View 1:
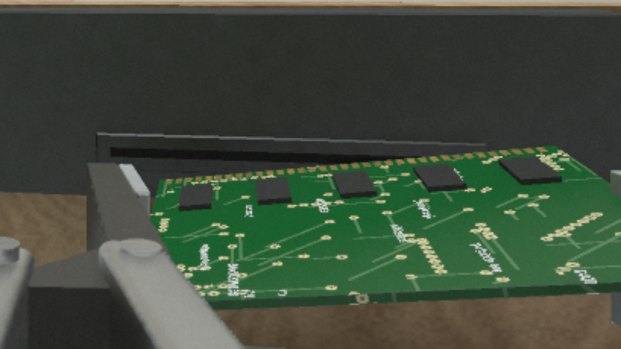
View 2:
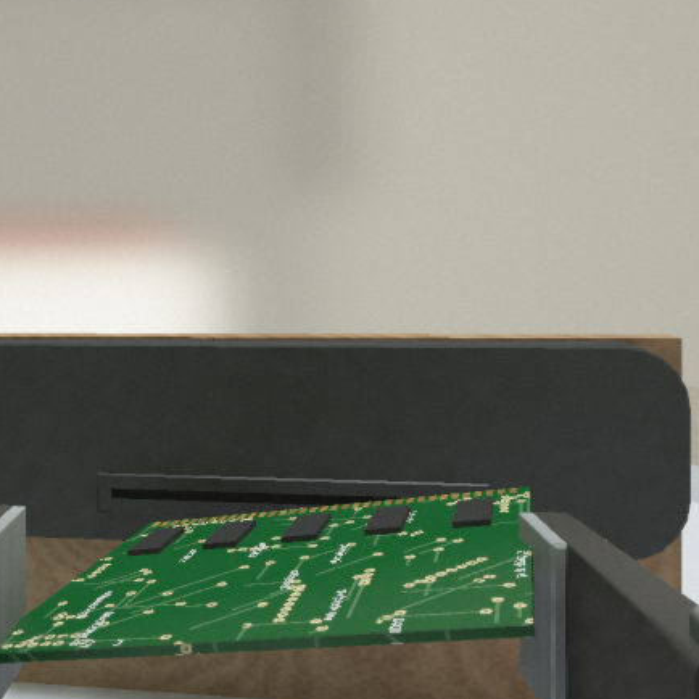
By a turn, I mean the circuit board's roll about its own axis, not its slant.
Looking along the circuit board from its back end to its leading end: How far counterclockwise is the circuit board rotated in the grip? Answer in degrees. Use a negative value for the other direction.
10
